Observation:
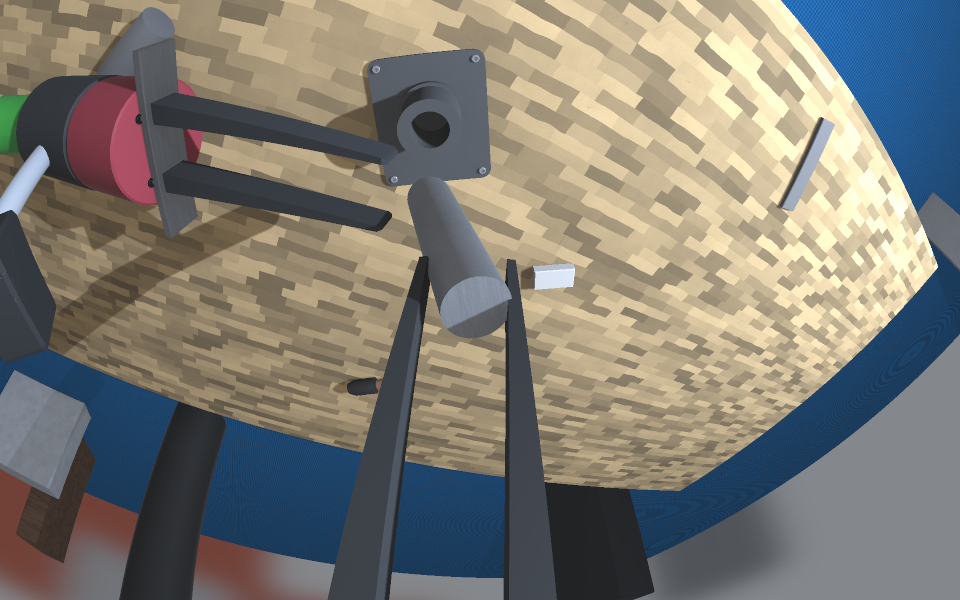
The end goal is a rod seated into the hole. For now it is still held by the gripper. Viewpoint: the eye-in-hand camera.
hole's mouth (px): (429, 130)
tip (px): (429, 197)
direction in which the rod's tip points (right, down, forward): [-0.24, -0.53, 0.81]
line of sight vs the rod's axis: 20.8 degrees
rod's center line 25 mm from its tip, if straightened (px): (428, 226)

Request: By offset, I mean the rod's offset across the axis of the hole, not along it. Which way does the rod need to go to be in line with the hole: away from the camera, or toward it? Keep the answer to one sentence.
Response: It needs to go toward the camera.

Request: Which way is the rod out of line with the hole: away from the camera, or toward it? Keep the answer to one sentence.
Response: It is out of line away from the camera.

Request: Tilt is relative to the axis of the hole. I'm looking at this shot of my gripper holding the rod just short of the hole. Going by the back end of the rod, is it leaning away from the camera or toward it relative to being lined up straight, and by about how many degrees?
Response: Toward the camera, 9.7°

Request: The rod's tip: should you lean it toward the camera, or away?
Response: toward

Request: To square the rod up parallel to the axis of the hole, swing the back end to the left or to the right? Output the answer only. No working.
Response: left

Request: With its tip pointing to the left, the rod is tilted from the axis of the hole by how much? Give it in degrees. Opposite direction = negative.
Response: 8.6
